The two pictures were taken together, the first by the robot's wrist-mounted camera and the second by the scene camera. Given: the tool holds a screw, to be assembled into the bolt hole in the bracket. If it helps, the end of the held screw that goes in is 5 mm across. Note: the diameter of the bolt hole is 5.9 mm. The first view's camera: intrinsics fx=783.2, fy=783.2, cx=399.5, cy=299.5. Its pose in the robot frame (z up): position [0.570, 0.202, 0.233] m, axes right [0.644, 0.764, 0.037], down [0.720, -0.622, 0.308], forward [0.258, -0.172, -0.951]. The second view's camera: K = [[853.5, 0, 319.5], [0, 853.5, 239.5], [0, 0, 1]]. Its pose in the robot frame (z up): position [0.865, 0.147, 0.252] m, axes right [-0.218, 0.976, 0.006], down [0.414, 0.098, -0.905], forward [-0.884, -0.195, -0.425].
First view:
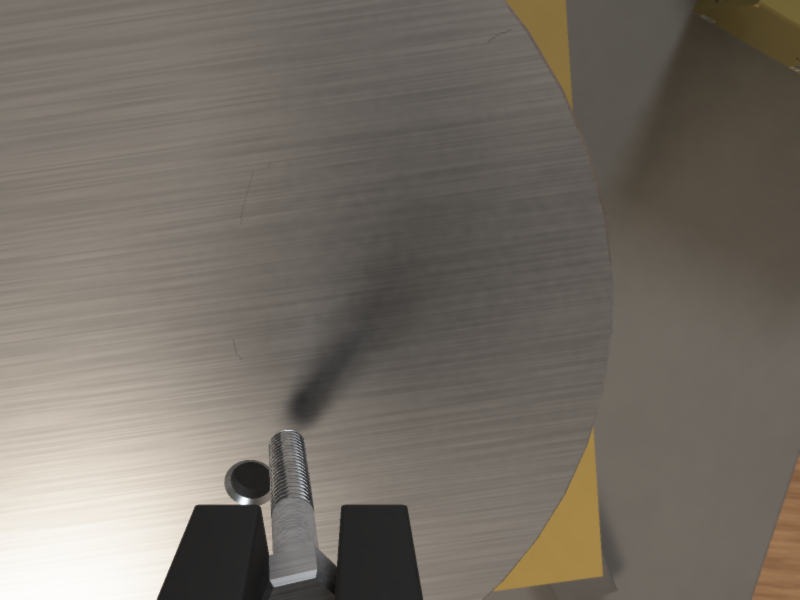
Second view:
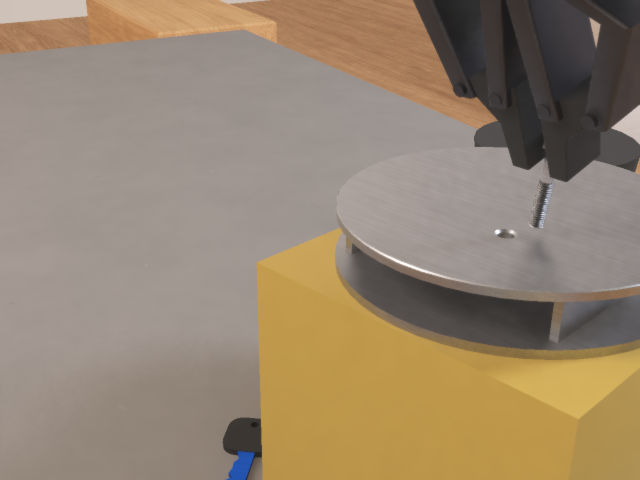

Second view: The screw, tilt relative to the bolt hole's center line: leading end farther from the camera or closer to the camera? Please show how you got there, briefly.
If it were straight, the screw would be seen about 67° from end-on
It's seen about 62° from end-on
Its back end leans 67 - 62 = 5° closer to the camera, so its leading end points farther from the camera
Answer: farther
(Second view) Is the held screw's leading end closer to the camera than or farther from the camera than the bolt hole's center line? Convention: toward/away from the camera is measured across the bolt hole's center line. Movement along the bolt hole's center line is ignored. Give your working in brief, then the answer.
The second view: leading end at (535, 225), bolt hole at (506, 233)
The first view: leading end at (286, 445), bolt hole at (251, 483)
Let g be the gap along the axis, d the offset away from the second view's camera, and s the offset to the right in the second view
s ≈ 9.1 mm
In the second view it looks 3.8 mm out along the axis: 0.91 g + 0.41 d - 0.01 s = 3.8
In the first view it looks 3.3 mm across the axis (right is positive): -0.82 d + 0.58 s = 3.3
Solving: g = 3.2 mm, d = 2.4 mm
Answer: farther
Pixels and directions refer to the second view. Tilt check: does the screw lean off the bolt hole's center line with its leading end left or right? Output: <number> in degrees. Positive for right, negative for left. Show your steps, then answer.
Leading end at (535, 225)
10 mm back along its center line: (542, 198)
If it were straight, that would be at (539, 196)
The difference has a component of 3.3 px right
At about 3.21 px/mm, that's 3.3 / 3.21 = 1.0 mm
Its back end leans asin(1.0 / 10) = 6° that way, so its leading end points left
Answer: -6
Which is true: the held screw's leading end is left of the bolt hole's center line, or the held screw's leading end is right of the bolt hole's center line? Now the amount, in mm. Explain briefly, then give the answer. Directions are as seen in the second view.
Leading end at (535, 225), bolt hole at (506, 233)
Gap along the axis ≈ 3.1 mm
Pushed straight in, it lands at (534, 233)
Its miss has a component of 28.6 px right
Scale that way ≈ 3.13 px/mm
Offset = 28.6 / 3.13 = 9.1 mm
Answer: 9.1 mm right
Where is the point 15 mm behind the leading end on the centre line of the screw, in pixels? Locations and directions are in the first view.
(292, 508)
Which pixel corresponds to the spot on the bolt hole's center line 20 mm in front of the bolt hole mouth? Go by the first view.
(226, 575)
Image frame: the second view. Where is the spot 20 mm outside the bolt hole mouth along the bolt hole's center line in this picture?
(512, 176)
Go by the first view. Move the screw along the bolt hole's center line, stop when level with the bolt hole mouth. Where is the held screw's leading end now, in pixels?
(289, 433)
